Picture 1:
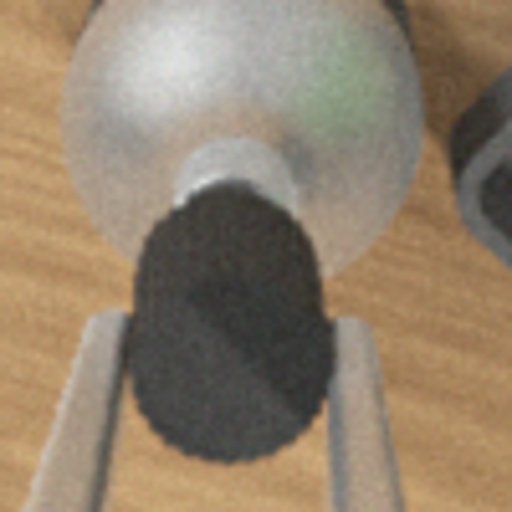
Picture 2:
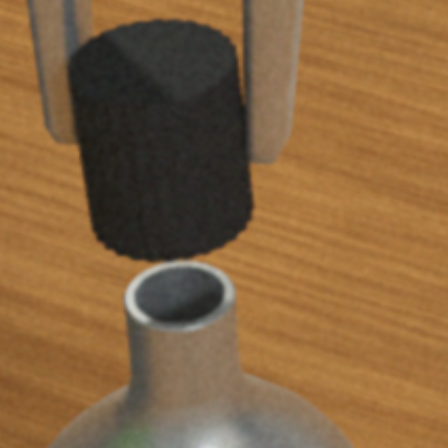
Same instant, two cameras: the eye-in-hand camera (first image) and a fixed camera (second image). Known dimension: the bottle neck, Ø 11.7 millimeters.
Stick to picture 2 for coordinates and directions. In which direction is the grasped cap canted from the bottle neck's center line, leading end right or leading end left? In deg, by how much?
right, 3 deg
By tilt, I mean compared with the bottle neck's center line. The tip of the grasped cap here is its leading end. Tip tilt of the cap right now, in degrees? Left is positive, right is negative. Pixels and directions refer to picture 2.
-3°
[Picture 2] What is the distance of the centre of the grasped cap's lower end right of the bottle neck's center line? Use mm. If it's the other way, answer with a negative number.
0.0
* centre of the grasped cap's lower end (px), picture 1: (227, 277)
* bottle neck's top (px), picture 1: (231, 233)
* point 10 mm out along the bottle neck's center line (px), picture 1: (227, 275)
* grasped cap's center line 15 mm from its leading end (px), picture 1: (230, 352)
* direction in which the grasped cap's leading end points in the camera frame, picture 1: [-0.06, -0.19, 0.98]
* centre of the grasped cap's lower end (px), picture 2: (173, 214)
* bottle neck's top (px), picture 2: (179, 294)
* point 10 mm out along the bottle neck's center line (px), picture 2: (173, 218)
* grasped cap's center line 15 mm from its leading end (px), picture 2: (156, 90)
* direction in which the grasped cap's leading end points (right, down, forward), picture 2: [0.01, 0.84, 0.55]
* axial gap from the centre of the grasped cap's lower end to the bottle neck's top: 10.6 mm
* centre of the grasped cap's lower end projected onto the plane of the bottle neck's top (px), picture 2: (179, 294)
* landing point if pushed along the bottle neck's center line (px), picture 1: (231, 232)
